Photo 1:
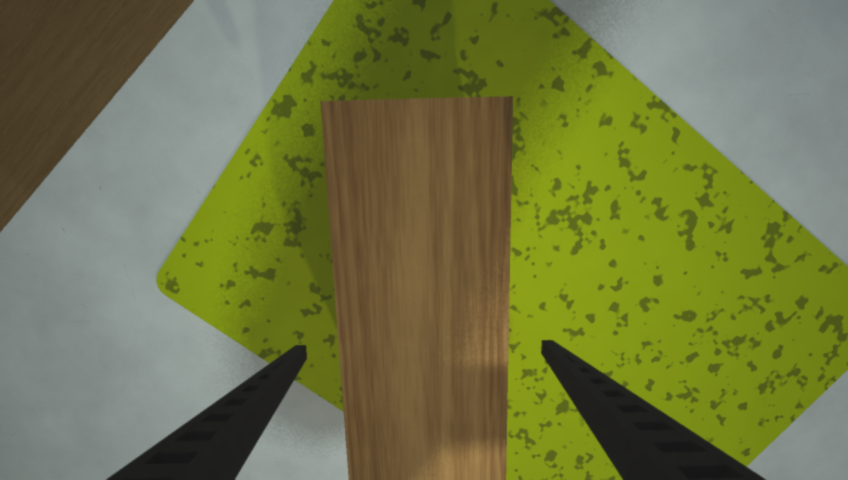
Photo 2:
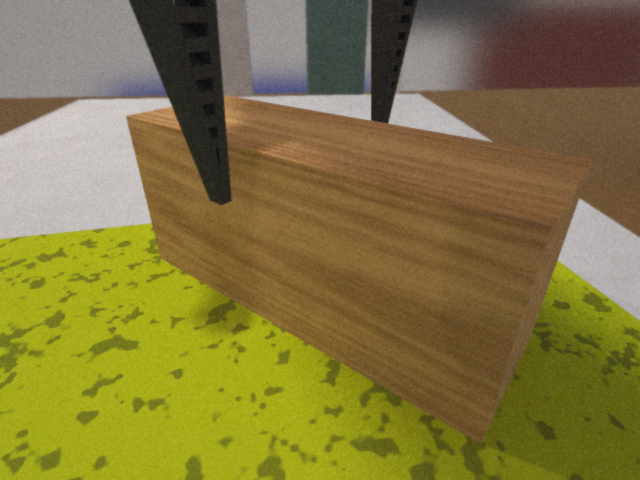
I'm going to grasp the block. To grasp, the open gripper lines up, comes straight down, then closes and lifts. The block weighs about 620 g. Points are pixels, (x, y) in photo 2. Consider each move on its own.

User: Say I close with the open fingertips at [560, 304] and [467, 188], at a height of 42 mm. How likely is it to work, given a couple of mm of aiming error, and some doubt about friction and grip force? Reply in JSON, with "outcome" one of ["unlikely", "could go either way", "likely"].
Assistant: {"outcome": "unlikely"}

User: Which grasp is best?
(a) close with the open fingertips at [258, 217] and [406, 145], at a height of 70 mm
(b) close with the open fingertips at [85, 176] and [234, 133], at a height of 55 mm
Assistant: (a)

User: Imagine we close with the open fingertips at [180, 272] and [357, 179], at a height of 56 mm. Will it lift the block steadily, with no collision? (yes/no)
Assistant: no

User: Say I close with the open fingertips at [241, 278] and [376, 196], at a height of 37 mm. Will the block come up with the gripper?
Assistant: Yes

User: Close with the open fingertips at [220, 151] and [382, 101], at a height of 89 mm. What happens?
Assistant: The fingers miss it, and close on air.
